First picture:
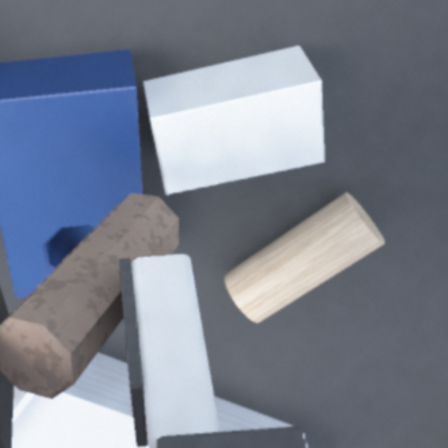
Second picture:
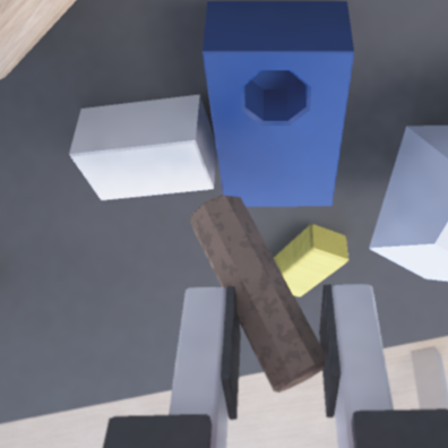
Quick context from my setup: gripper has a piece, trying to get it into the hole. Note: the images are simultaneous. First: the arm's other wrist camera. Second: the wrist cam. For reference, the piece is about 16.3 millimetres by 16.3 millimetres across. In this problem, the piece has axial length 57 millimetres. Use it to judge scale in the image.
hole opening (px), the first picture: (78, 253)
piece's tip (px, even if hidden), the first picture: (147, 224)
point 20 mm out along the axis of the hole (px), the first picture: (79, 301)
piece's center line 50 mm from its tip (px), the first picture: (46, 341)
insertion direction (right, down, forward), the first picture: [0.00, -0.62, 0.79]
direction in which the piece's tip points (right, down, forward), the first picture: [0.45, -0.45, 0.77]
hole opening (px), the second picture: (275, 99)
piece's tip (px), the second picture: (215, 210)
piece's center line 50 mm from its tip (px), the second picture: (291, 357)
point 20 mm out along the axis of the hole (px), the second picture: (276, 151)
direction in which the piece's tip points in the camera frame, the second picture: [-0.46, -0.84, 0.30]
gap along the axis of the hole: 20.8 mm
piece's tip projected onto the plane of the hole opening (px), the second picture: (218, 158)
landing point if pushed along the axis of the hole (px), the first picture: (140, 176)
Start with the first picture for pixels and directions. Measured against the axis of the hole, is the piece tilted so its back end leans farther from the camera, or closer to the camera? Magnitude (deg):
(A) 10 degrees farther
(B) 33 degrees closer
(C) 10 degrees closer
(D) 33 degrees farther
C
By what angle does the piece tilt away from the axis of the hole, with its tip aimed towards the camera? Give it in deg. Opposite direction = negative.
-10
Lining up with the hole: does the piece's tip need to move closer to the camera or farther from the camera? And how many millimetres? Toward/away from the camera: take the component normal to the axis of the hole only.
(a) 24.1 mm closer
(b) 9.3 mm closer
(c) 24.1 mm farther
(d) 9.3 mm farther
c
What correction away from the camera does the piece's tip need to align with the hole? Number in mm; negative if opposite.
24.1
